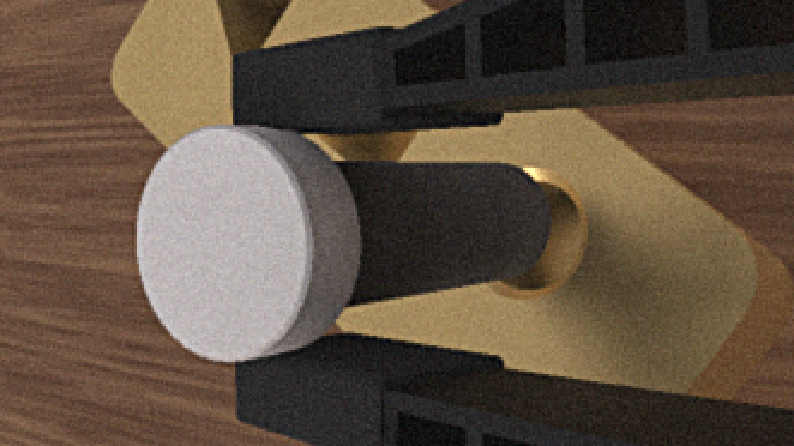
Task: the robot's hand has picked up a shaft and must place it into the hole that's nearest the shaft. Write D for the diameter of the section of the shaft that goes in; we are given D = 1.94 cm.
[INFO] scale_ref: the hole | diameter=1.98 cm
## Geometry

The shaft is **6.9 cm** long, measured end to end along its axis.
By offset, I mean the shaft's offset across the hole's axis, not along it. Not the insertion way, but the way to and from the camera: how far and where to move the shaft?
1.1 mm farther from the camera
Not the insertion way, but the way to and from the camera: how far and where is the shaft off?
1.1 mm too close to the camera
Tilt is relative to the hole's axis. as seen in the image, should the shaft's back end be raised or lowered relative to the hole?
it should be raised.
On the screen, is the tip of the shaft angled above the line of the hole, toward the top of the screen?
Yes
